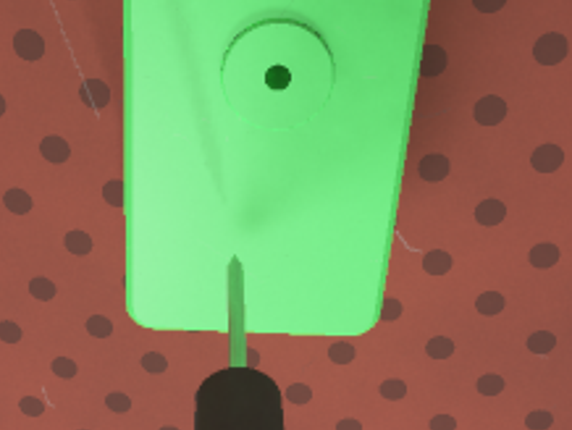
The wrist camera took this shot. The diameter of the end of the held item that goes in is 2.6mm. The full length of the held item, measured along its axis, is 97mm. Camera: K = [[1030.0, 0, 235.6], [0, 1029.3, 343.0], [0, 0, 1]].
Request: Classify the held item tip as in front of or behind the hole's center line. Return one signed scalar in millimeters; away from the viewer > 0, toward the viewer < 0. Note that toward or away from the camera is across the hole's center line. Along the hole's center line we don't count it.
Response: 27.8

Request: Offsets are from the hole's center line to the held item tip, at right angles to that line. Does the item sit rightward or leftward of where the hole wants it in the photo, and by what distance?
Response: Leftward, 8.4 mm

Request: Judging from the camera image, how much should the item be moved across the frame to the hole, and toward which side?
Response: 8.4 mm toward the right

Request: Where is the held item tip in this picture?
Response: (234, 255)

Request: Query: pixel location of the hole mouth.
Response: (277, 77)

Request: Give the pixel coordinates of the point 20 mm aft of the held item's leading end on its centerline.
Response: (236, 324)

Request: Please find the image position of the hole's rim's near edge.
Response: (277, 64)

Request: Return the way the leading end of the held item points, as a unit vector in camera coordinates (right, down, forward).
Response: [-0.01, -0.57, 0.82]

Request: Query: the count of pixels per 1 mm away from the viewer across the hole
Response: 6.6

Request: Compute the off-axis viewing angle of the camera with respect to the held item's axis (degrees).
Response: 29.8

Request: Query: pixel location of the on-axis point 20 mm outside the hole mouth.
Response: (285, 132)

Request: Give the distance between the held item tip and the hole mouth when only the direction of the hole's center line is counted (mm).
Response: 2.9

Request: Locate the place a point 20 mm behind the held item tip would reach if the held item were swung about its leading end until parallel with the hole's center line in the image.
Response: (236, 324)

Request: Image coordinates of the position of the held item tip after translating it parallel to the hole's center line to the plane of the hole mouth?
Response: (234, 246)
